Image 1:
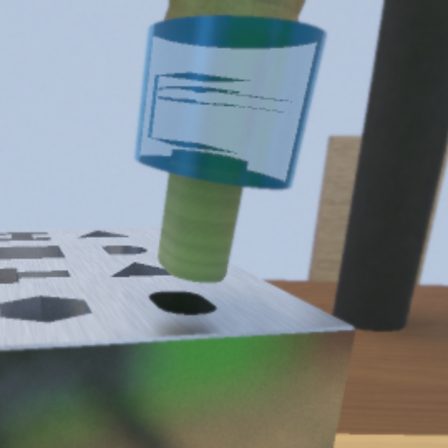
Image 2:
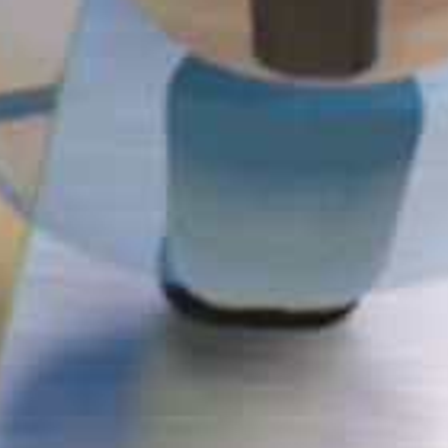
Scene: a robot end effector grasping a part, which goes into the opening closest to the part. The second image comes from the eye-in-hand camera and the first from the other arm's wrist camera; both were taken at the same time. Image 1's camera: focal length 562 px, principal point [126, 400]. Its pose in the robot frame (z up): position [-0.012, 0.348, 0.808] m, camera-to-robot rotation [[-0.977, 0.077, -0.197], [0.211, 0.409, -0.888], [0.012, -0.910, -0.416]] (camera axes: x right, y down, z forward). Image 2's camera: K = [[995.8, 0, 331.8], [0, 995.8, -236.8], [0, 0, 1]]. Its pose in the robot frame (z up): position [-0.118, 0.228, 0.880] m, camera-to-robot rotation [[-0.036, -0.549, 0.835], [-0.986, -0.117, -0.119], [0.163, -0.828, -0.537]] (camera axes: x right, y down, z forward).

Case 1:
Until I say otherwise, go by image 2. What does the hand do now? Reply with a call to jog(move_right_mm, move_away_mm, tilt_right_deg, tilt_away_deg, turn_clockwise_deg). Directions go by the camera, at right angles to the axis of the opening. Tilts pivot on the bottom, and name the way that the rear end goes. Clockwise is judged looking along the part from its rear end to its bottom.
jog(-1.2, 1.8, 3, 6, 0)
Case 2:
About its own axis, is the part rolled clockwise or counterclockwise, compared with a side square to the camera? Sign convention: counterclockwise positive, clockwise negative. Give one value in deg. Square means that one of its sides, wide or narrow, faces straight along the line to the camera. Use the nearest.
6
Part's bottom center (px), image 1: [190, 269]
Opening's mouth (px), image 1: [181, 302]
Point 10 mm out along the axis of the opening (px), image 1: [183, 261]
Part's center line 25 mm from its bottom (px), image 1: [207, 160]
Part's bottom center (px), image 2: [278, 241]
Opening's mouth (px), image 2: [262, 264]
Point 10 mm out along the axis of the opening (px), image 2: [274, 212]
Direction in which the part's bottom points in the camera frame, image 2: [-0.09, 0.79, 0.61]
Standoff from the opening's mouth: 7.9 mm
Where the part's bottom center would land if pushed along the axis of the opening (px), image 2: [269, 282]
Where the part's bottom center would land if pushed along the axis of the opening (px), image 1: [188, 300]
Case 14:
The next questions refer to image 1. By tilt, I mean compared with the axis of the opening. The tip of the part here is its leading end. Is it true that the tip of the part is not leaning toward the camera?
Yes
